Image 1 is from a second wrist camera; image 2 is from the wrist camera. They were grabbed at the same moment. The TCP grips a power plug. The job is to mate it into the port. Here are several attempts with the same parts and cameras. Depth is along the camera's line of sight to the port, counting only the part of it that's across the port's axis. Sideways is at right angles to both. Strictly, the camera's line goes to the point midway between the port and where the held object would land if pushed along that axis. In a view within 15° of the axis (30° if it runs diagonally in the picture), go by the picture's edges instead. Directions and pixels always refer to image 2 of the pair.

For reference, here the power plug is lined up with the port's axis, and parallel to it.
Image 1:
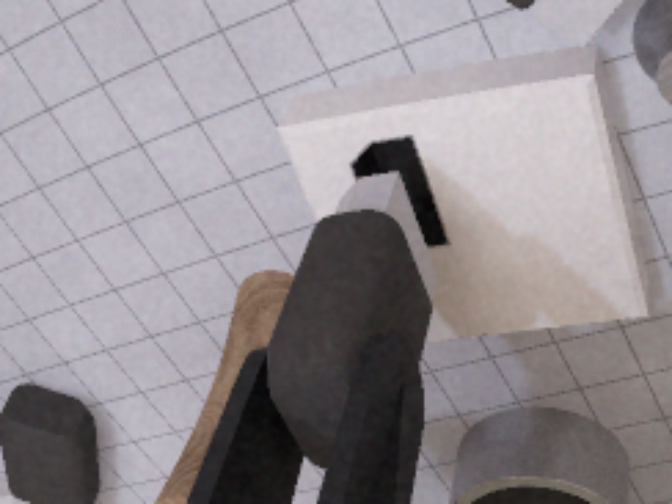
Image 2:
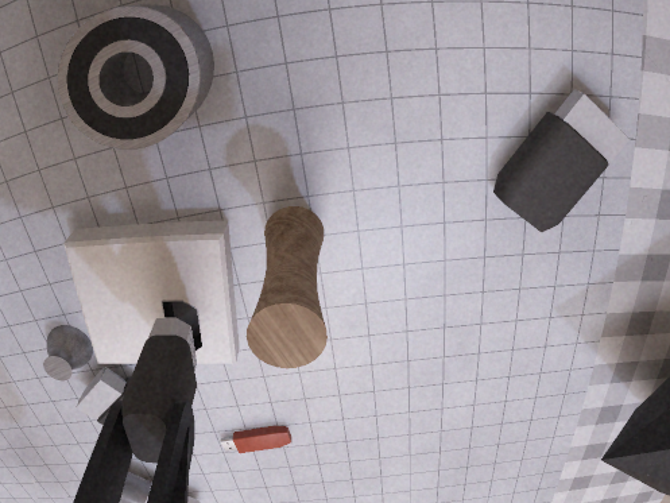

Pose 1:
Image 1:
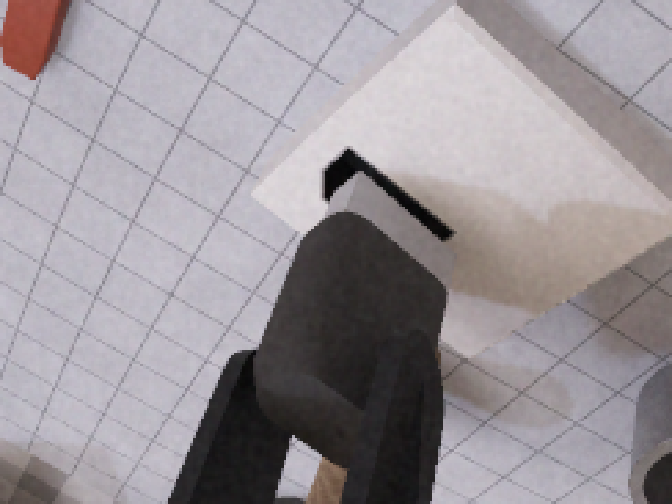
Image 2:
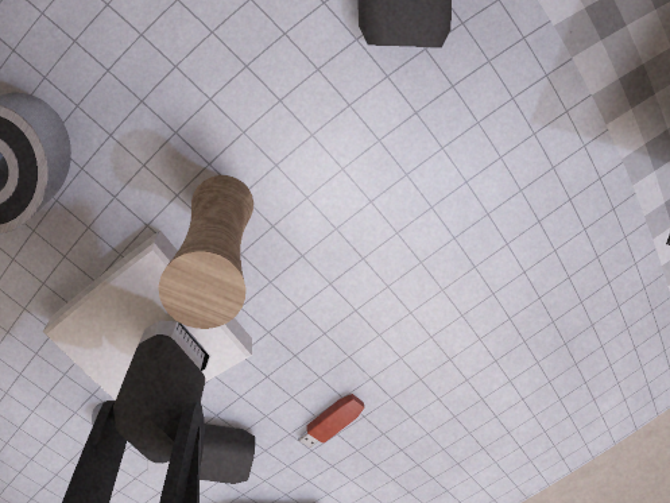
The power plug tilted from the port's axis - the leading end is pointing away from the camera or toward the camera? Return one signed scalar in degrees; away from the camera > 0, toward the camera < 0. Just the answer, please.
-4

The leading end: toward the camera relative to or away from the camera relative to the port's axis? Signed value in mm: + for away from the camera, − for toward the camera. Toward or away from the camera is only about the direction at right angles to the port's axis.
-2.8

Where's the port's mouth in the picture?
(182, 348)

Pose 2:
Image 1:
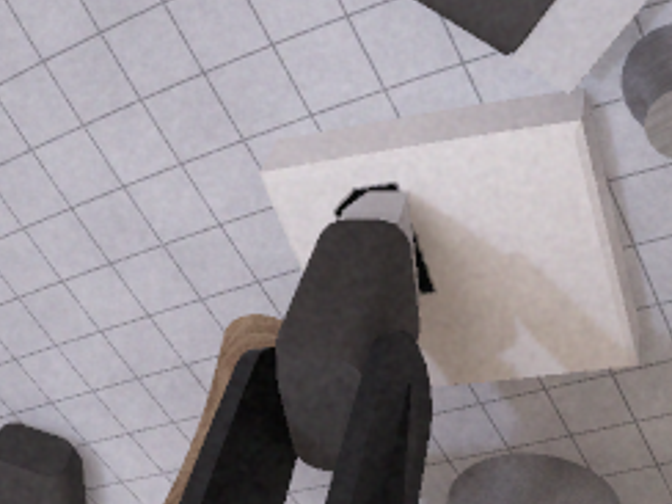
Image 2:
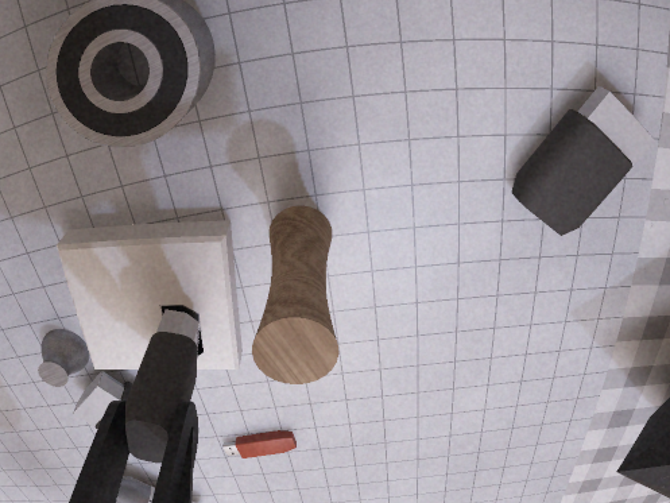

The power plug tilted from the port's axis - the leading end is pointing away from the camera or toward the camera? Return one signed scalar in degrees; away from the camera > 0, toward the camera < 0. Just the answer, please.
-6

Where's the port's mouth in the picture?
(183, 333)

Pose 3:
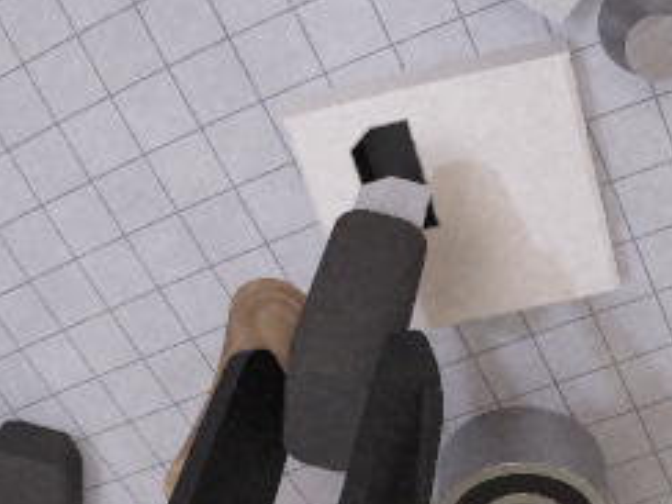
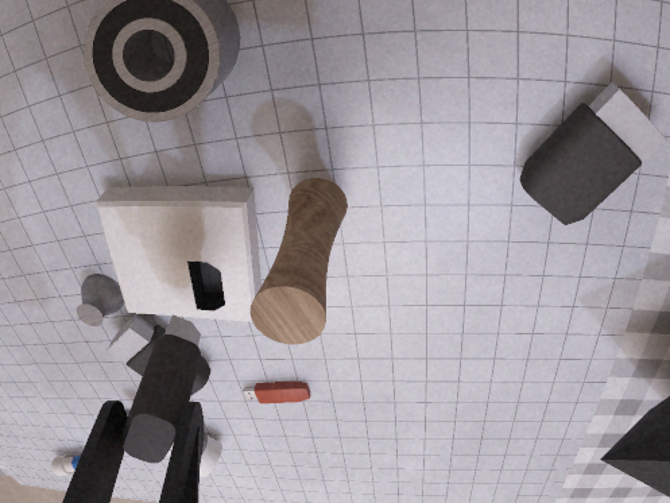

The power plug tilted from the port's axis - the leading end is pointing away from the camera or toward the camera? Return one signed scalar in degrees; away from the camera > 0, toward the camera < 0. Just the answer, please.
10

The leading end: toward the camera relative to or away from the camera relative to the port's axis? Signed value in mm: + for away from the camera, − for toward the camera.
5.0

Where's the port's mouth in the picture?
(207, 287)

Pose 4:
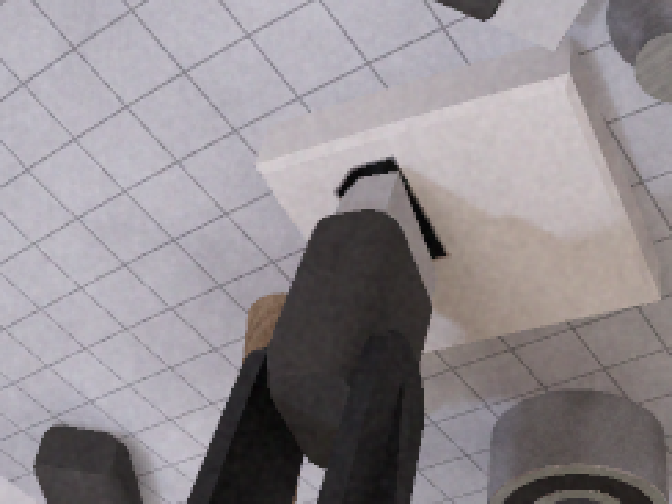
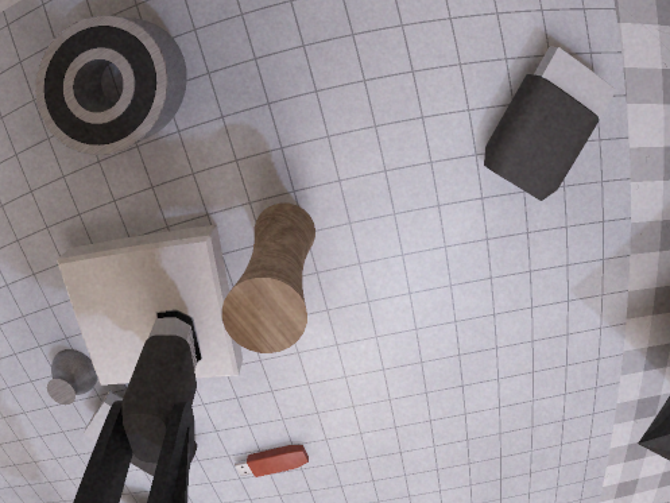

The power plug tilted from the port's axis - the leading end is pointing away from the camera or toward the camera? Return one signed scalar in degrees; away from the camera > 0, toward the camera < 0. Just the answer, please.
-4

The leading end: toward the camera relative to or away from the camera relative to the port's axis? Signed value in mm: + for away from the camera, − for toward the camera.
-0.1

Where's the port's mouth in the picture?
(180, 340)

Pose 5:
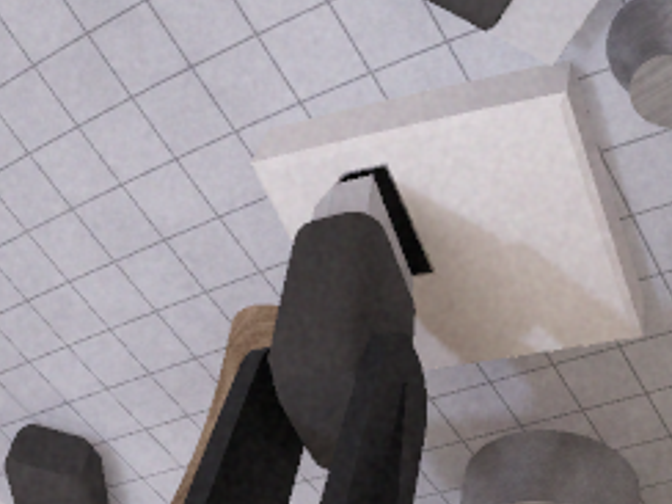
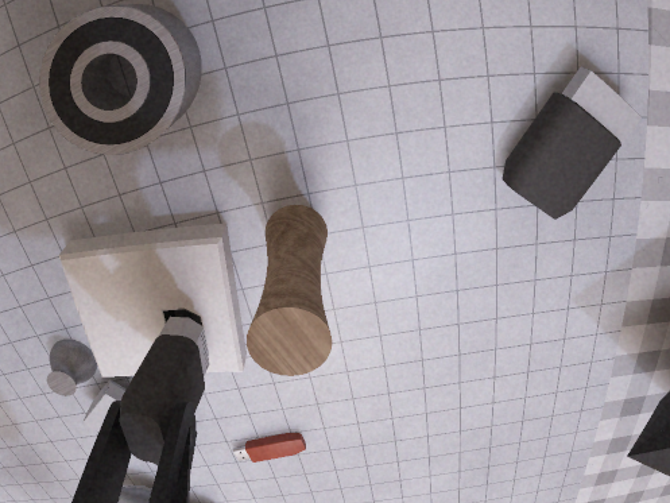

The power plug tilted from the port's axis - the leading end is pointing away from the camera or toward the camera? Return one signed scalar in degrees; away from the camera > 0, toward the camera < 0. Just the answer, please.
-3

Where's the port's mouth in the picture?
(186, 337)
